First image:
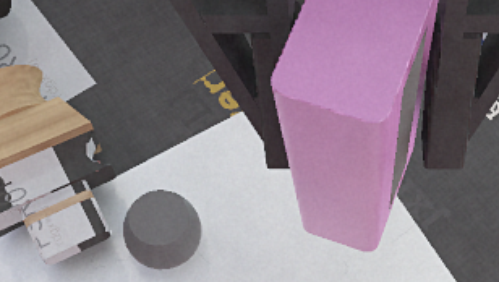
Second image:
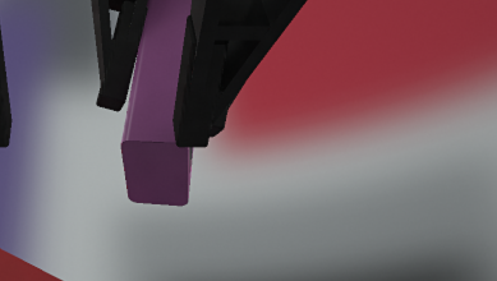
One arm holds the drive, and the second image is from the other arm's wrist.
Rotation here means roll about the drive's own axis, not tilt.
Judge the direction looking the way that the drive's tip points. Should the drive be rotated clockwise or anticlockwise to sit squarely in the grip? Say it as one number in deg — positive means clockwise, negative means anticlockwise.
-19

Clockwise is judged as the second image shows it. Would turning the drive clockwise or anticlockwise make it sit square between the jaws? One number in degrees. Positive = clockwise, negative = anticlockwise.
19

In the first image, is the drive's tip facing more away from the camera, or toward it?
away

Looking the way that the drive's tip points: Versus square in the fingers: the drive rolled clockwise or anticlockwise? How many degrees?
19° clockwise
